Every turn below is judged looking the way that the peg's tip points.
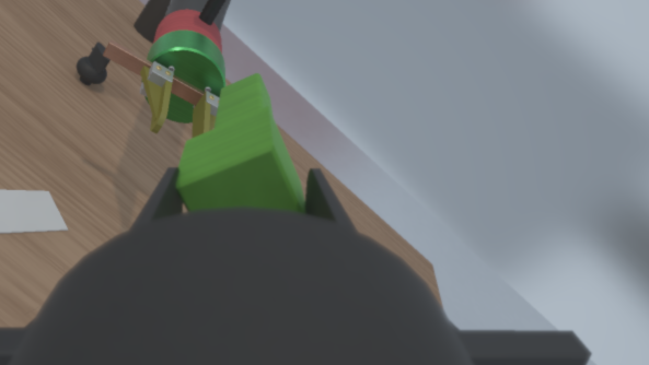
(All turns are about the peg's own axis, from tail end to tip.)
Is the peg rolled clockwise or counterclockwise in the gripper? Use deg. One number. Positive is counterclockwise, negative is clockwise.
24

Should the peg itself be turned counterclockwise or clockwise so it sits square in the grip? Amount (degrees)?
clockwise, 24°
